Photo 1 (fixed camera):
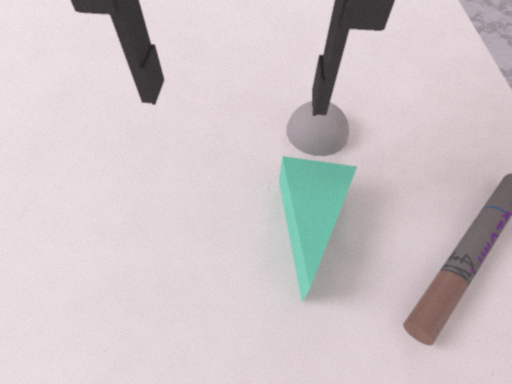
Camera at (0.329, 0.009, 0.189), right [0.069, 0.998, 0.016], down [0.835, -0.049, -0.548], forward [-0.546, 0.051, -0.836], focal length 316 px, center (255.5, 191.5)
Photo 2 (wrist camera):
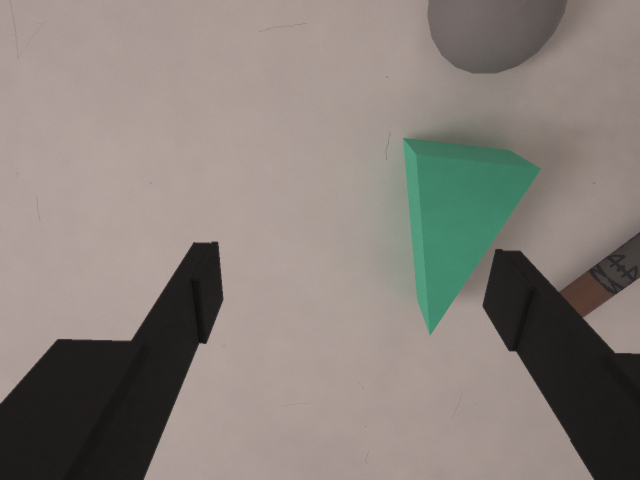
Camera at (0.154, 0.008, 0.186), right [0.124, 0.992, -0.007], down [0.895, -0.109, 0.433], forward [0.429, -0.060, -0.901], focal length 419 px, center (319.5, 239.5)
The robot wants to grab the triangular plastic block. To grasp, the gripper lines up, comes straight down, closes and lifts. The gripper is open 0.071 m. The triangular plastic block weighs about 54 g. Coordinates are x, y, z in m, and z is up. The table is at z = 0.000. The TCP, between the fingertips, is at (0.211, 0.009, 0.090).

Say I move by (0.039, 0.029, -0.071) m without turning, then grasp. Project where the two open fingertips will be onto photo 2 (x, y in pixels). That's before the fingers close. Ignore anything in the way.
(337, 260) and (494, 264)

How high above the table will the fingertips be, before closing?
0.019 m

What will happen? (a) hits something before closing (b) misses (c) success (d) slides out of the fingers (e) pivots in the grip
c
